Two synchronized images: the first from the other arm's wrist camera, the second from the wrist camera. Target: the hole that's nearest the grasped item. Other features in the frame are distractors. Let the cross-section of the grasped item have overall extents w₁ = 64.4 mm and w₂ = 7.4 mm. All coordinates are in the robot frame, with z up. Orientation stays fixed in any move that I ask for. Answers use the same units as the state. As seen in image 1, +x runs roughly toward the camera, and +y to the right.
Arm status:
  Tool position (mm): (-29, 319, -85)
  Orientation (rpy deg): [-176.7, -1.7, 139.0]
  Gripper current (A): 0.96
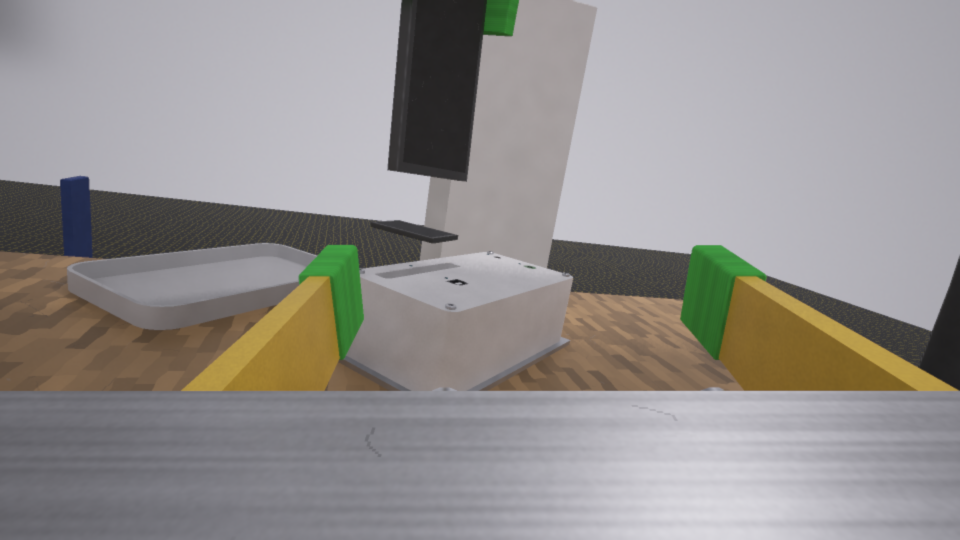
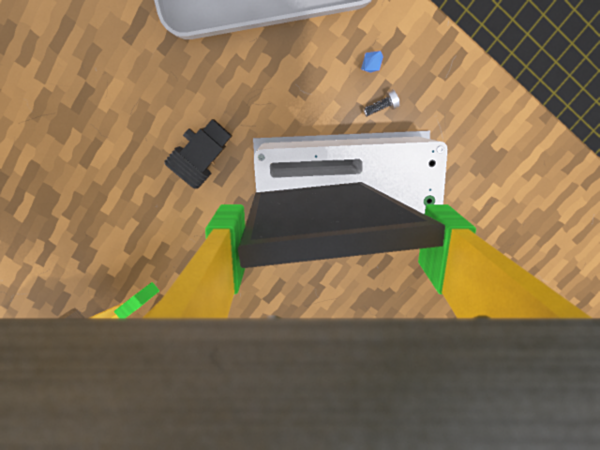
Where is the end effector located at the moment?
(-29, 319, -85)
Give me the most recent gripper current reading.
0.96 A
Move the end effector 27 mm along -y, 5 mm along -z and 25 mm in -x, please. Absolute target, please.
(-54, 292, -90)
